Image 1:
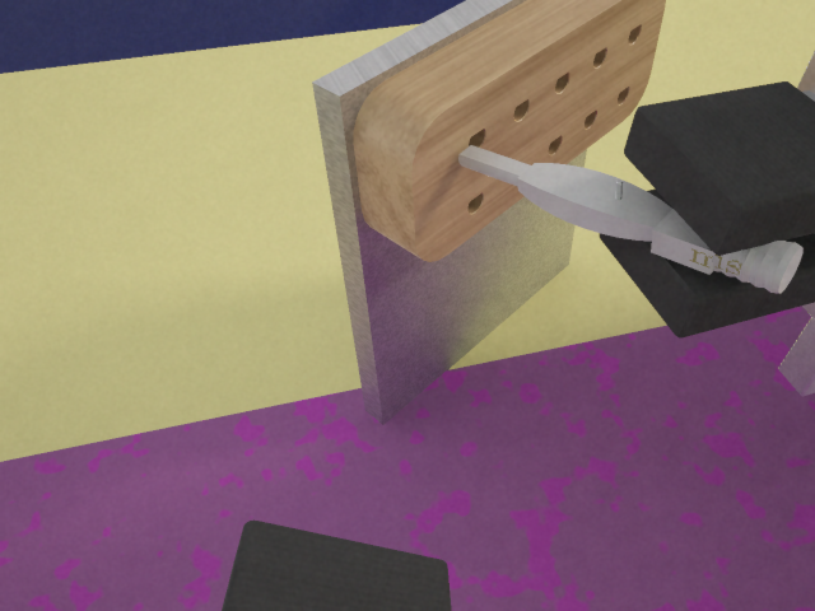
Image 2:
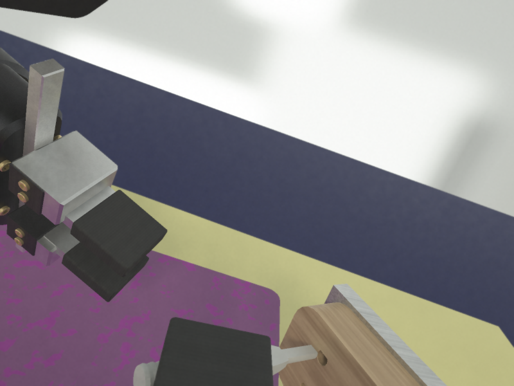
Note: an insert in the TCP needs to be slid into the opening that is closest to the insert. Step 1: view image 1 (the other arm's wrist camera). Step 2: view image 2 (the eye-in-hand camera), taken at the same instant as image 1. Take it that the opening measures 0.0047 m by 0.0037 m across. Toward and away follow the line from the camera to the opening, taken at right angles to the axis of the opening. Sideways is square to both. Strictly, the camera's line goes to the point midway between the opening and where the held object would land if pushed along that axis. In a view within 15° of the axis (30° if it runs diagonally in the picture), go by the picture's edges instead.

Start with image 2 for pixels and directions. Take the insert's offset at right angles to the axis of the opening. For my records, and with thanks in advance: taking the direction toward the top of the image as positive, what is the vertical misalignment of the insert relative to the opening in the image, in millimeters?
+2.5 mm
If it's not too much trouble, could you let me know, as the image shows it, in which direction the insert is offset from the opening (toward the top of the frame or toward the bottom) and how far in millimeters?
Toward the top of the frame, 2.5 mm
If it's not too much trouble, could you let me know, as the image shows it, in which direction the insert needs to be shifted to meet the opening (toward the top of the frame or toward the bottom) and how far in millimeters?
Toward the bottom of the frame, 2.5 mm
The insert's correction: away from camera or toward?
Toward the camera.
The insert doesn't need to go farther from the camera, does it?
No, it doesn't.
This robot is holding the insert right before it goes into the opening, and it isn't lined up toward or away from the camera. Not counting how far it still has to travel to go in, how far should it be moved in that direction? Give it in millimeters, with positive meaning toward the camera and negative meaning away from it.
+3.2 mm
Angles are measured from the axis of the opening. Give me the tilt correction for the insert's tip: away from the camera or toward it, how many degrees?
Toward the camera, 6°
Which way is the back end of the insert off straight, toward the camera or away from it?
Toward the camera, by 6°.
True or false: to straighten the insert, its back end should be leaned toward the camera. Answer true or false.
false
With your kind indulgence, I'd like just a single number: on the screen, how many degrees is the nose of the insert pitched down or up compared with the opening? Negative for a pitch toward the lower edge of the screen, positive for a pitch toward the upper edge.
-2°
